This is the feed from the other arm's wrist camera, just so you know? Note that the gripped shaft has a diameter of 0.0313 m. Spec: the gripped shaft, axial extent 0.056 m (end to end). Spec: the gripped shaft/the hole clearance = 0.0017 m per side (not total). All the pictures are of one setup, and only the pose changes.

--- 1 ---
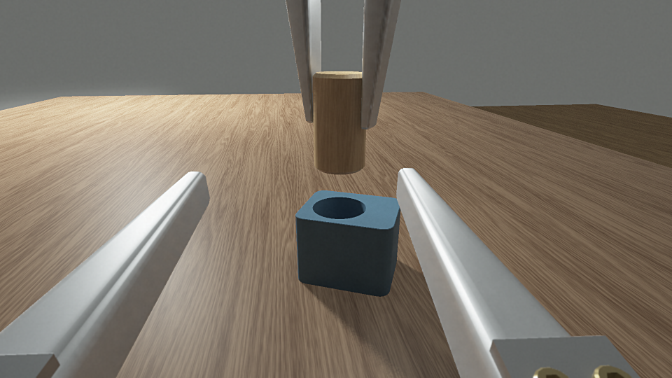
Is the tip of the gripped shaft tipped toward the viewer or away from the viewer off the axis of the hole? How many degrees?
0°
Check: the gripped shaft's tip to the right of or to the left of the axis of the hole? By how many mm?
0.0 mm

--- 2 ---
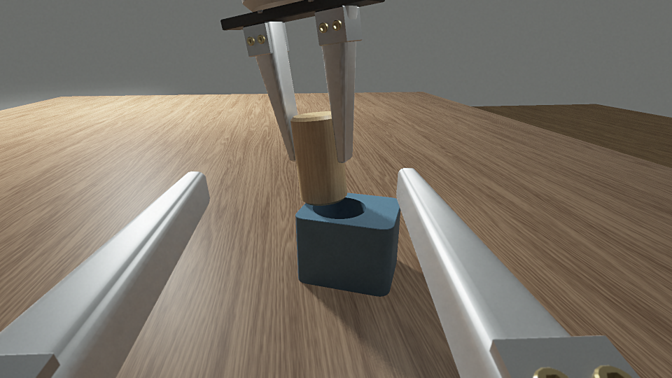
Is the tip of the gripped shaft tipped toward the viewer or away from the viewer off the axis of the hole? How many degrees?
toward, 3°
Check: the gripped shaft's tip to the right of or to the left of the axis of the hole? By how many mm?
left, 9.8 mm

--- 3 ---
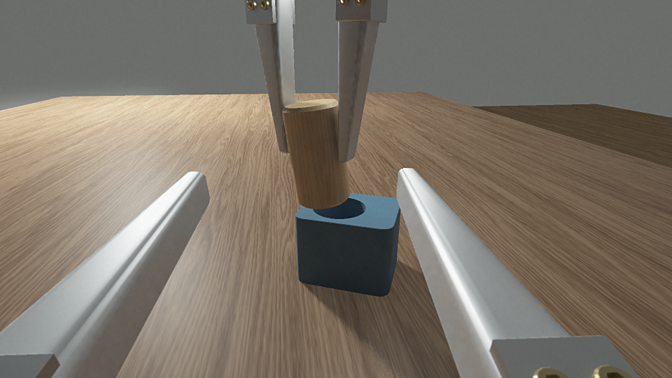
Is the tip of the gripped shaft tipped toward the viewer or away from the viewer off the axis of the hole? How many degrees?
toward, 1°
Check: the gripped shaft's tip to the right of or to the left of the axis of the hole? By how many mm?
left, 9.3 mm

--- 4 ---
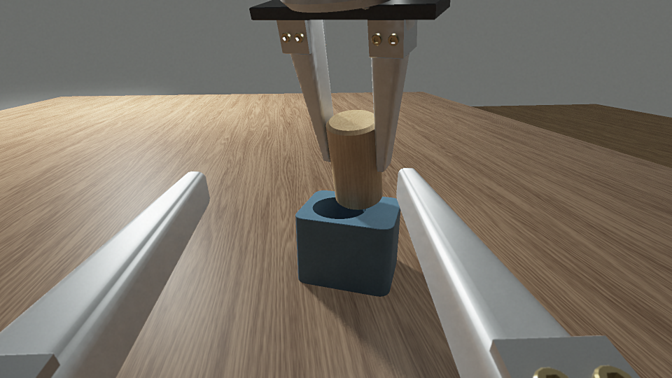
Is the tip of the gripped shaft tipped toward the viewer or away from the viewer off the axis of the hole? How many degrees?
away, 15°
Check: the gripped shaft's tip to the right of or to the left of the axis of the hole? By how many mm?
right, 12.9 mm

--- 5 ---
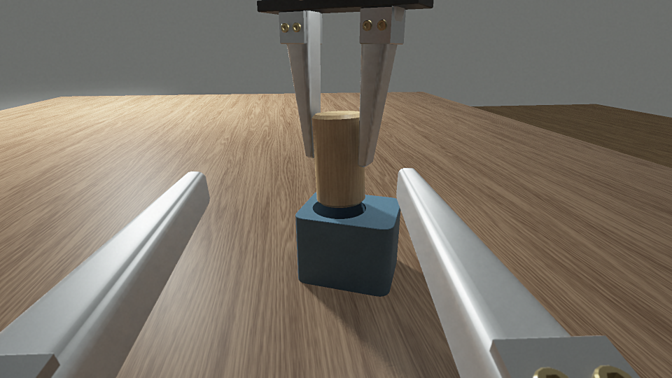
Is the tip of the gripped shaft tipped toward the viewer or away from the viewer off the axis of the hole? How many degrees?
toward, 4°
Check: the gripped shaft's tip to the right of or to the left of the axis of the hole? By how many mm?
right, 1.2 mm

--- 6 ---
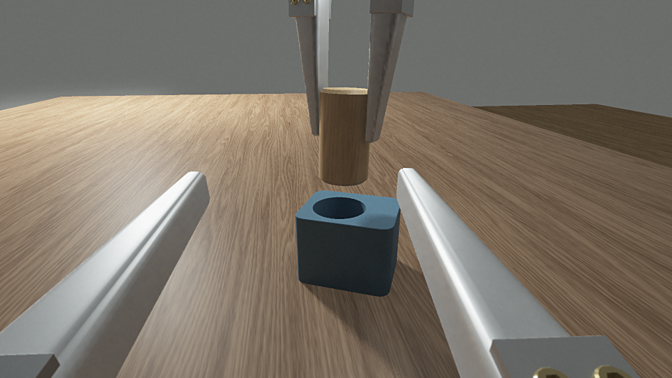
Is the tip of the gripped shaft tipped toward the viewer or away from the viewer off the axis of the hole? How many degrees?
toward, 3°
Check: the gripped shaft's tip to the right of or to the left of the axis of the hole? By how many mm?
right, 2.3 mm

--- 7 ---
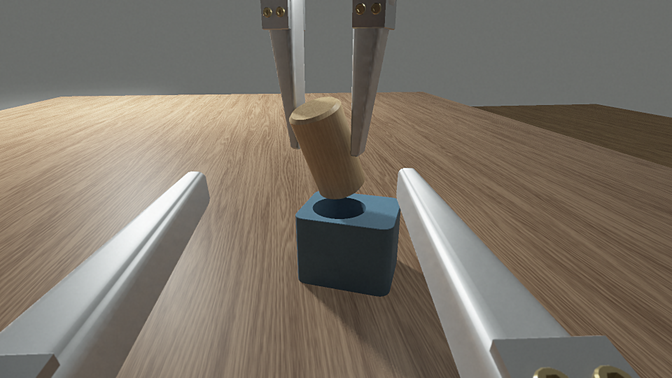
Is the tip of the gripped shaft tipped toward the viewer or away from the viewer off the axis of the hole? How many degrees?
away, 13°
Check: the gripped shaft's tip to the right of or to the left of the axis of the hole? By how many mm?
right, 2.0 mm

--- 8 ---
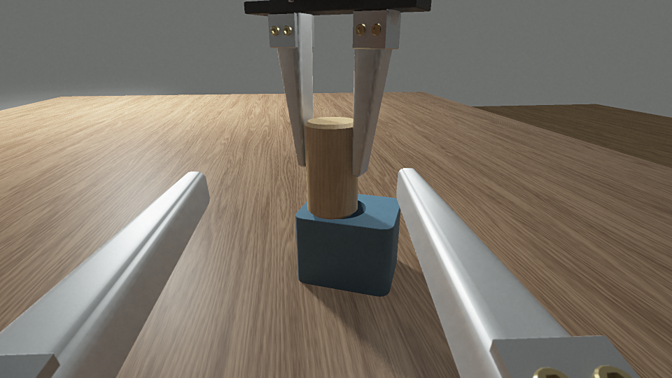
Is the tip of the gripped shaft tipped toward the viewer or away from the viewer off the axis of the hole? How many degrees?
toward, 1°
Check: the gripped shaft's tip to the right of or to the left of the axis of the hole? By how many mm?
left, 4.2 mm
